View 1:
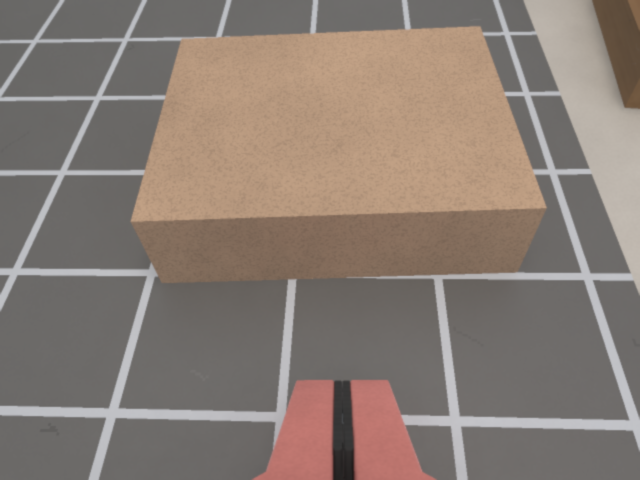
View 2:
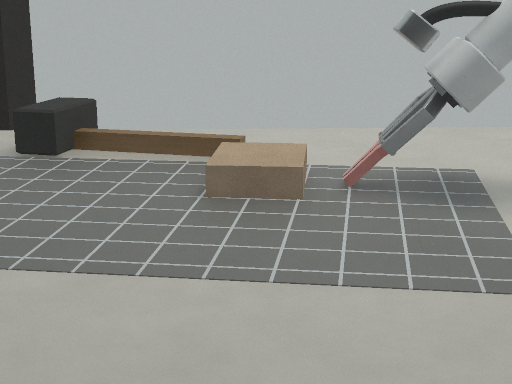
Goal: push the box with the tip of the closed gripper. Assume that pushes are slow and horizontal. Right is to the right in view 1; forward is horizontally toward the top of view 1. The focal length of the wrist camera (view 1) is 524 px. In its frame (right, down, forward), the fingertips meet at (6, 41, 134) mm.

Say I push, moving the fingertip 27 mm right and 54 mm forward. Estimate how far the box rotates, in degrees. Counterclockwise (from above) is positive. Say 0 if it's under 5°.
12
